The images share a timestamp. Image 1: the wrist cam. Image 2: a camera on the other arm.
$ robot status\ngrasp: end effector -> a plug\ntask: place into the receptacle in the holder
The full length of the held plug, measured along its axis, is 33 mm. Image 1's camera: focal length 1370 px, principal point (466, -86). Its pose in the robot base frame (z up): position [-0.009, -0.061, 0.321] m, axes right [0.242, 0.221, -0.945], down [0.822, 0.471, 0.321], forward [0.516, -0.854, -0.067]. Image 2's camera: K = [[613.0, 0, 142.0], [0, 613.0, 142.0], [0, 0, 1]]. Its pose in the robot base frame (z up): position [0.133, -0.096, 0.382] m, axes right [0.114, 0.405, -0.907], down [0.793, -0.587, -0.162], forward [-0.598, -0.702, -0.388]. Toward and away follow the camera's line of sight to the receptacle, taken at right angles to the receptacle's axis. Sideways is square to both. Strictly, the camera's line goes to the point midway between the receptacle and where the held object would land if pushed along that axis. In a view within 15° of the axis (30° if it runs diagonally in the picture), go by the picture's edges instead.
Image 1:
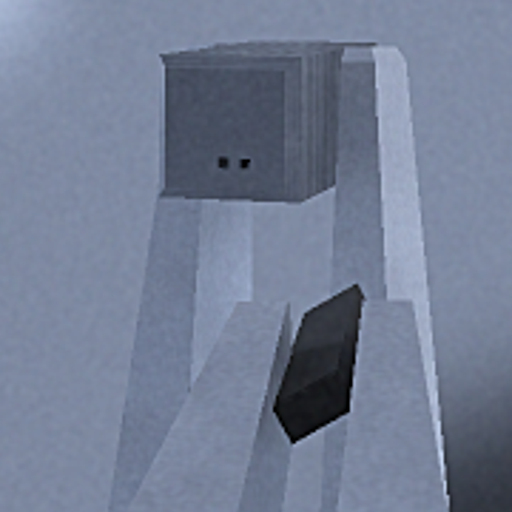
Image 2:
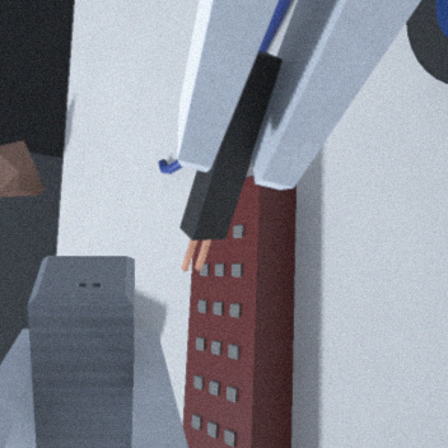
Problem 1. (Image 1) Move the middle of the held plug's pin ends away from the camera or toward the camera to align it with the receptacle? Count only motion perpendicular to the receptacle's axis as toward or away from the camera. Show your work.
Image 1: tip at (343, 296), receptacle at (233, 163)
Image 2: tip at (191, 269), receptacle at (89, 284)
Let g be the gap along the axis, d the offset away from image 1's camera, and s the offset downward in image 1
s ≈ 18.3 mm
In image 1 it looks -6.3 mm out along the axis: 0.41 g + 0.9 d - 0.13 s = -6.3
In image 2 it looks 1.5 mm out along the axis: 0.87 g - 0.19 d - 0.46 s = 1.5
Solving: g = 9.5 mm, d = -8.7 mm
Final answer: away

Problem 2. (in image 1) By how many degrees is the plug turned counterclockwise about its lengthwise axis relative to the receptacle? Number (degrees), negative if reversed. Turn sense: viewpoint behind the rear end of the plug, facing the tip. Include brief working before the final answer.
Across its tip, its midline runs from (329, 304) to (357, 289)
Matched to the receptacle, that would run from (327, 296) to (359, 296)
So it's rolled about 29° counterclockwise
Final answer: 29

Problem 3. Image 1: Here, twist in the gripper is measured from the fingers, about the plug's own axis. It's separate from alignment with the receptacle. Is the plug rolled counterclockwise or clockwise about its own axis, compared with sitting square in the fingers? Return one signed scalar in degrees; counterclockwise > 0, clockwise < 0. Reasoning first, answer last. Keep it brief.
Across its tip, its midline runs from (329, 304) to (357, 289)
Square in the fingers, that would run from (327, 296) to (359, 296)
So it's rolled about 29° counterclockwise
Final answer: 29

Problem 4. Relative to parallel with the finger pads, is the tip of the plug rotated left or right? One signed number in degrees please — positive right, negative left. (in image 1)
0

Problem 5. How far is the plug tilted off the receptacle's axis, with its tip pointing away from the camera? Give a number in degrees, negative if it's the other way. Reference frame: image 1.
12

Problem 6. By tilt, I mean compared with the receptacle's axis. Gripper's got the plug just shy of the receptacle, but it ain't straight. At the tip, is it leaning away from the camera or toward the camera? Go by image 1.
Away

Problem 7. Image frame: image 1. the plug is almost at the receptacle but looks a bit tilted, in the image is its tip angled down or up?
its tip is angled up.
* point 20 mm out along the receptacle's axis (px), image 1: (155, 192)
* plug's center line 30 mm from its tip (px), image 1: (317, 393)
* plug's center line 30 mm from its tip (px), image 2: (251, 77)
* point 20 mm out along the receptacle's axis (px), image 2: (86, 175)
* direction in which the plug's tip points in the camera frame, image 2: [-0.24, 0.92, 0.31]
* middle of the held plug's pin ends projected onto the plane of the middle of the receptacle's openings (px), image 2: (189, 324)
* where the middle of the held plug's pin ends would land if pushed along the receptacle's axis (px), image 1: (370, 276)
